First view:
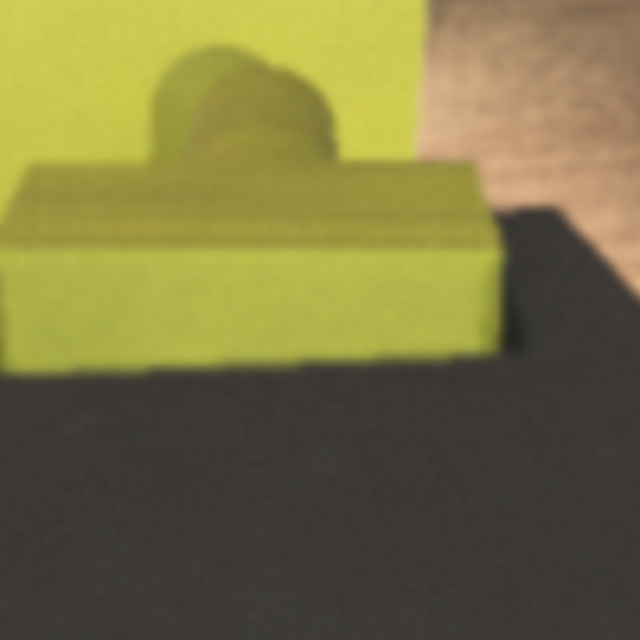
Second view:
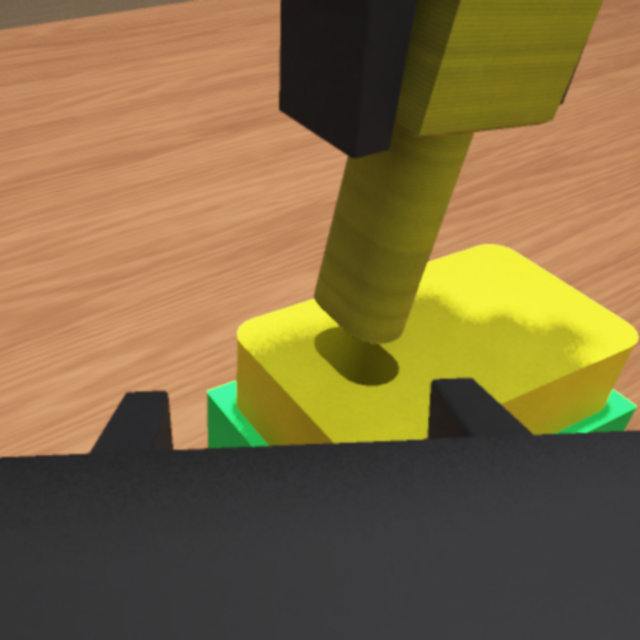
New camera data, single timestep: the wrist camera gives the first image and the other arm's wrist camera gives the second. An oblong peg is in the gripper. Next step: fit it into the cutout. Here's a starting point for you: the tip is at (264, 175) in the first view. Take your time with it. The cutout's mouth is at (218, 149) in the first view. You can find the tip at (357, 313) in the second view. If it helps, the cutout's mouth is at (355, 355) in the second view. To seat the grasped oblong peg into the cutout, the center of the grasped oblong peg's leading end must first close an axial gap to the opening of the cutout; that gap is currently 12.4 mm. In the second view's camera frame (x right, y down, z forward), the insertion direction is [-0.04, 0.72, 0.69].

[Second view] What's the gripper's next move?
Swing the oblong peg's tail end 7° to the left and 2° toward the viewer, pivoting on its tip. Twist it 2° clockwise, as seen from its tail end. Move the oblong peg 1.1 mm to the right and 3.6 mm away from the viewer. Then push it straight in.

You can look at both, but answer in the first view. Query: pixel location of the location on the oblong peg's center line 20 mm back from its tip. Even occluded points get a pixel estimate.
(258, 254)

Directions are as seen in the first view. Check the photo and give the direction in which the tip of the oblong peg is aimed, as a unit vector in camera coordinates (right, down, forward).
[0.09, -0.38, 0.92]

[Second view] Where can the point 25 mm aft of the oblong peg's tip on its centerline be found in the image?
(394, 189)

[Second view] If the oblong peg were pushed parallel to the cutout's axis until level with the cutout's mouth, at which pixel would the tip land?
(348, 365)

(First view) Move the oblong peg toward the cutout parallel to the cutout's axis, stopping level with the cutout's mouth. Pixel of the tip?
(252, 129)

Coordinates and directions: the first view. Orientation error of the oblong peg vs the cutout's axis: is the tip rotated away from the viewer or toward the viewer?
away

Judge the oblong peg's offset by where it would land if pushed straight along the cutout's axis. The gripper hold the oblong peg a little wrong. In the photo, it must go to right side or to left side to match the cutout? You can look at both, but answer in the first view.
Left side

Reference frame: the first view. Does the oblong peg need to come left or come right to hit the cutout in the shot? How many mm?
Left, 3.6 mm
